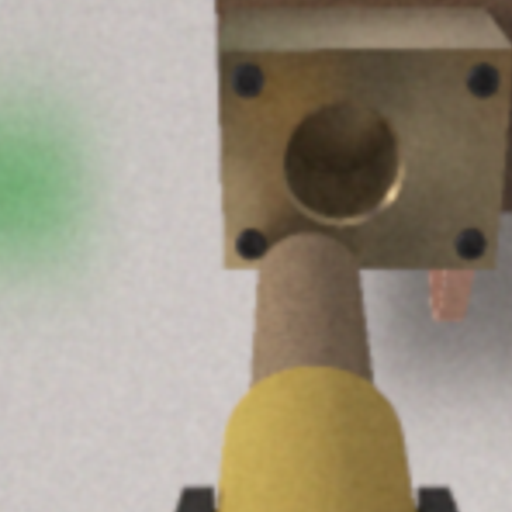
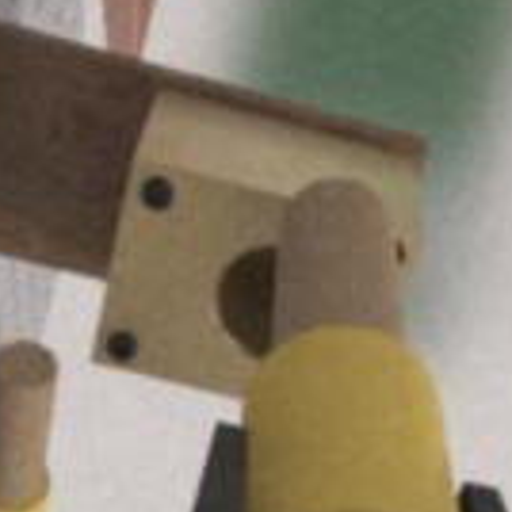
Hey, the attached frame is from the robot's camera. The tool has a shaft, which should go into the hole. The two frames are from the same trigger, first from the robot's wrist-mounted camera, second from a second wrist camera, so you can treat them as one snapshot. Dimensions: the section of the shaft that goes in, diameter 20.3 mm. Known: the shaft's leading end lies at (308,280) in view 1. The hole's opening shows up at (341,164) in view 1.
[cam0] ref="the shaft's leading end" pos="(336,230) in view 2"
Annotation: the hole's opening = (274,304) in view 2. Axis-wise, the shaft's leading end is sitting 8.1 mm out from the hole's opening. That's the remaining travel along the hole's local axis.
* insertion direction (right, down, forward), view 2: [0.00, -0.50, 0.87]
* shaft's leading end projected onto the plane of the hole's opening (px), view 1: (308,265)
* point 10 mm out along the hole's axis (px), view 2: (272,327)
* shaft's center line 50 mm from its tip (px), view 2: (340,358)
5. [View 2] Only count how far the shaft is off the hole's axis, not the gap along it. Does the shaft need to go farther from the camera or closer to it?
Farther from the camera, by 18.5 mm.
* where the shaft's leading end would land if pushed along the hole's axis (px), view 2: (336,214)
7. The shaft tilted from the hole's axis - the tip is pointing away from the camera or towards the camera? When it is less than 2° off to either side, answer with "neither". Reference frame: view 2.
neither
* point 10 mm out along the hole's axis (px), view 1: (343,180)
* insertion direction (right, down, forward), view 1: [0.00, -0.50, 0.86]
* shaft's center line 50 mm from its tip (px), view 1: (312,395)
